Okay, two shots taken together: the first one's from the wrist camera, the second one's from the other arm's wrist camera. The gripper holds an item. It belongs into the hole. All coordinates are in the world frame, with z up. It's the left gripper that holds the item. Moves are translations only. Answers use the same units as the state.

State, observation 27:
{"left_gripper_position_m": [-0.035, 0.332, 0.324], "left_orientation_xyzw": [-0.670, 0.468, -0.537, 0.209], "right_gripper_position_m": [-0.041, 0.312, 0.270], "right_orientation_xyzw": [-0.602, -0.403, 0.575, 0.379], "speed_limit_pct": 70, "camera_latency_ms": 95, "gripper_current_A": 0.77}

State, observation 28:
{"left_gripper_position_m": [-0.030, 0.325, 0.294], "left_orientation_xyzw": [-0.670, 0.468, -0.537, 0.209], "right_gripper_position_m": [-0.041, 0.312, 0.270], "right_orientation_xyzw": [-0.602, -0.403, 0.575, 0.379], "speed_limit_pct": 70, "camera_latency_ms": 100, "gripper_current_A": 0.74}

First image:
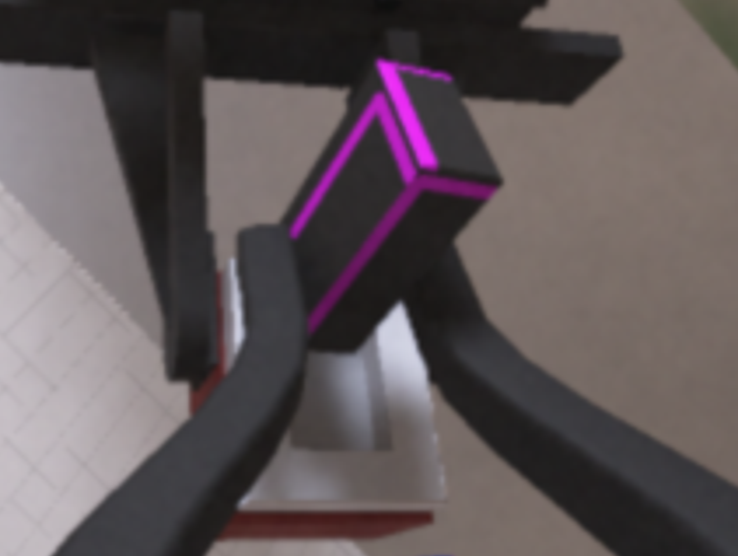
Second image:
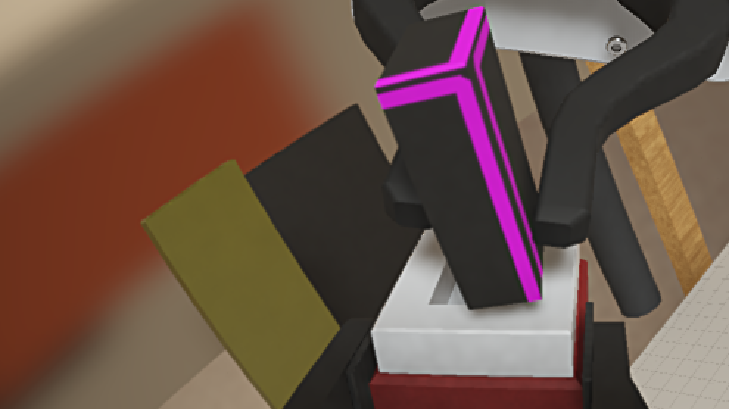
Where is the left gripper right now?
[-0.030, 0.325, 0.294]
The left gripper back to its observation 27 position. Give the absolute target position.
[-0.035, 0.332, 0.324]
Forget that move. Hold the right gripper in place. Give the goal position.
[-0.041, 0.312, 0.270]
